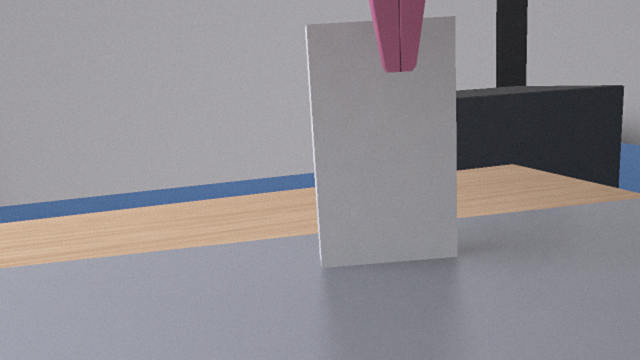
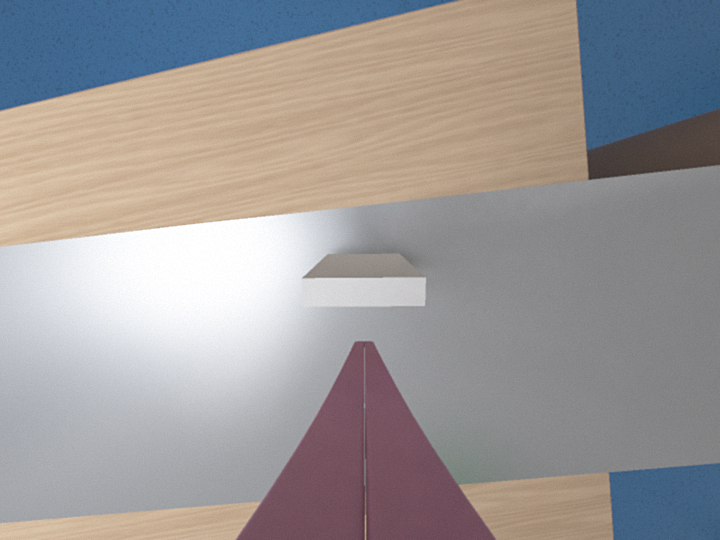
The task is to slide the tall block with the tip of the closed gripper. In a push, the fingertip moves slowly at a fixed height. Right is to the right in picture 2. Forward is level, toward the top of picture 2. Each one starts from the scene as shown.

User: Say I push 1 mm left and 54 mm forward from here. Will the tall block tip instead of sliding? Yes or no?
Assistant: Yes

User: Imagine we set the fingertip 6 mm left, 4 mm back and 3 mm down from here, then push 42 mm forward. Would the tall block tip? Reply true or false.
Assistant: true
